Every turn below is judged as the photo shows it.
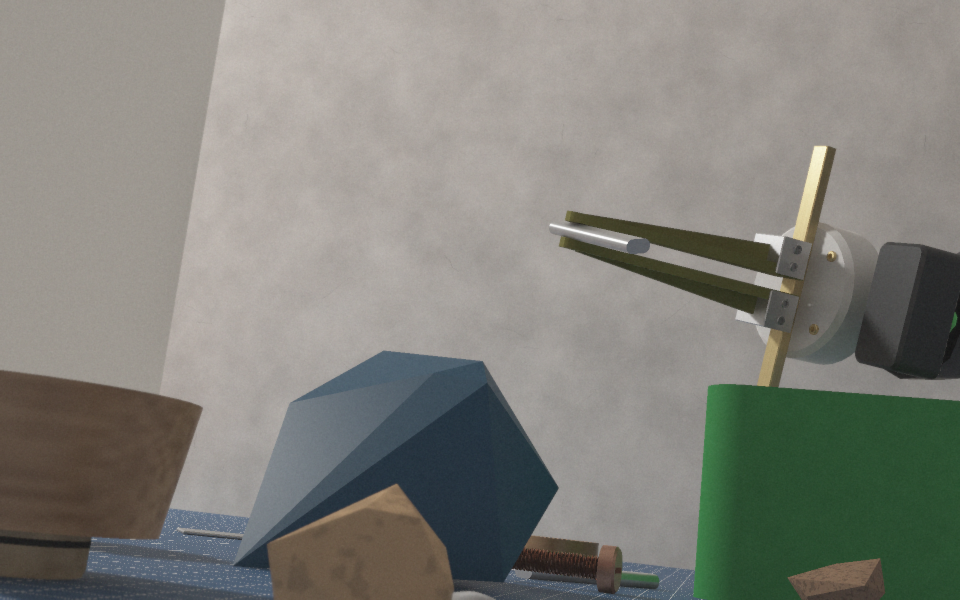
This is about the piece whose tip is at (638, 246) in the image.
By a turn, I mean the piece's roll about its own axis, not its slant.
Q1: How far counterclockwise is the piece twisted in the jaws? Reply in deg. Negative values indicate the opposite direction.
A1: 15
